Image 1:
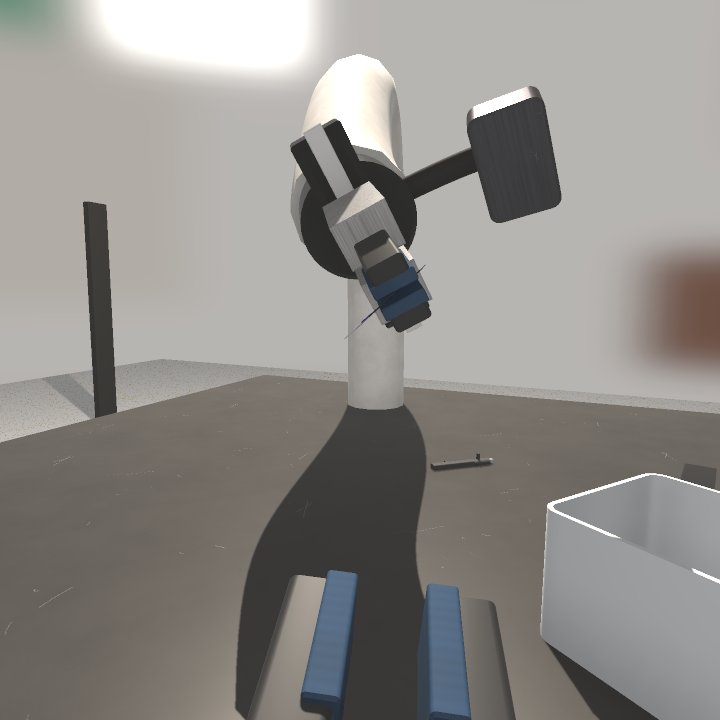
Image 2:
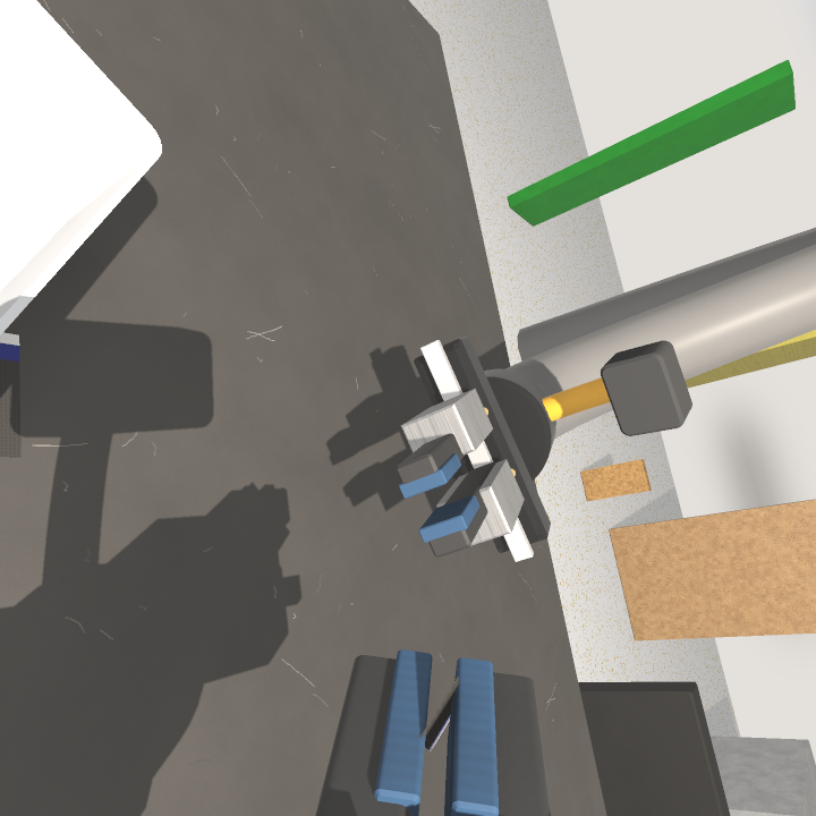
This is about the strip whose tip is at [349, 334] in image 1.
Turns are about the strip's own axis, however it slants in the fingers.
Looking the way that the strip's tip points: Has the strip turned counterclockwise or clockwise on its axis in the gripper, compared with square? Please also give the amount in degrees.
Clockwise, 29 deg
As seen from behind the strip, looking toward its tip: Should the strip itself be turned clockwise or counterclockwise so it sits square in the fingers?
Counterclockwise
